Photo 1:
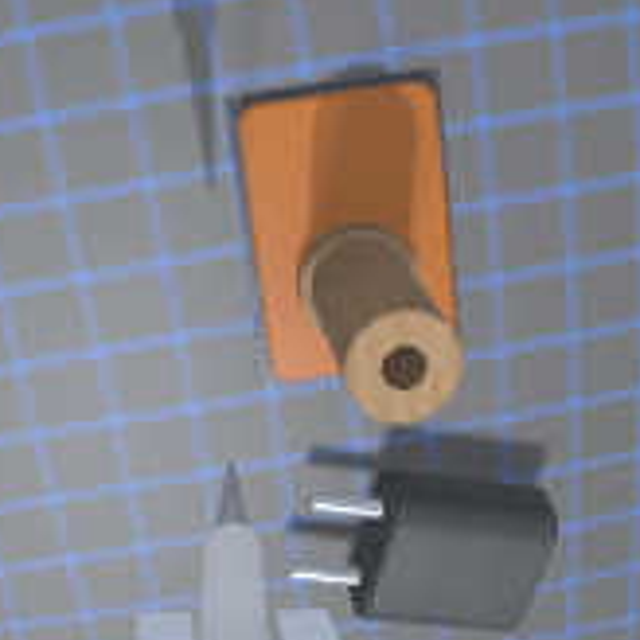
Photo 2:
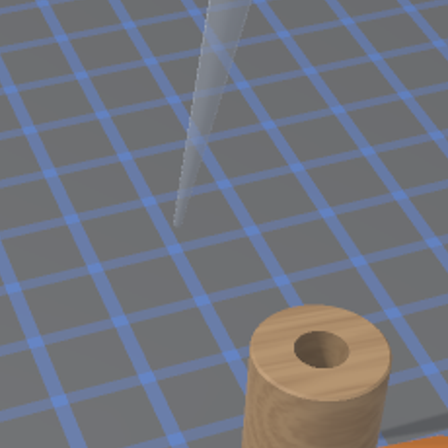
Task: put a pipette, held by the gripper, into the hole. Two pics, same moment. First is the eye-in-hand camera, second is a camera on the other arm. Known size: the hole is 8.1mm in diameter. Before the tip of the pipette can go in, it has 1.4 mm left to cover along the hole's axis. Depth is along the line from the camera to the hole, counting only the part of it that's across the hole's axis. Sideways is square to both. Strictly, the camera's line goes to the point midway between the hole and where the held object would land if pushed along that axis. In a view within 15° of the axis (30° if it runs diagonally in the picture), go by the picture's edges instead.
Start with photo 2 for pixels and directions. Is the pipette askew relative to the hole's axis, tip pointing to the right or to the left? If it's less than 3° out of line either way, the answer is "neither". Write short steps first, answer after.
Tip at [177, 225]
30 mm back along its center line: [219, 45]
If it were straight, that would be at [182, 50]
The difference has a component of 35.6 px to the right
At about 7.14 px/mm, that's 35.6 / 7.14 = 5.0 mm
Its tail end leans asin(5.0 / 30) = 10° that way, so its tip points to the left
Answer: left
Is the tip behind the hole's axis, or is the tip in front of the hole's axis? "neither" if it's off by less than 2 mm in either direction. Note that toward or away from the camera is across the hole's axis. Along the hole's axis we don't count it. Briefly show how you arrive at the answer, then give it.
Photo 2: tip at [177, 225], hole at [321, 349]
Photo 1: tip at [230, 464], hole at [404, 368]
Let g be the gap along the axis, d the offset away from photo 2's camera, and s the offset to the right in photo 2
s ≈ -22.9 mm
In photo 2 it looks 16.1 mm out along the axis: 0.75 g + 0.66 d + 0.05 s = 16.1
In photo 1 it looks 0.2 mm out along the axis: 0.44 g - 0.62 d - 0.65 s = 0.2
Solving: g = 1.3 mm, d = 24.6 mm
Answer: behind
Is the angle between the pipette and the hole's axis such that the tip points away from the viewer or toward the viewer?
toward
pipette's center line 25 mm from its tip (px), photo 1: [231, 512]
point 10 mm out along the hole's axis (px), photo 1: [417, 392]
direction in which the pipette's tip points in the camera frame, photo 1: [0.13, -0.17, 0.98]
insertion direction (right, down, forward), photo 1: [0.05, -0.35, 0.93]
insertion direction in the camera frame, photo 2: [-0.09, 0.68, 0.73]
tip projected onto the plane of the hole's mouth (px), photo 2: [176, 232]
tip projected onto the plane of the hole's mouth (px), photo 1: [230, 461]
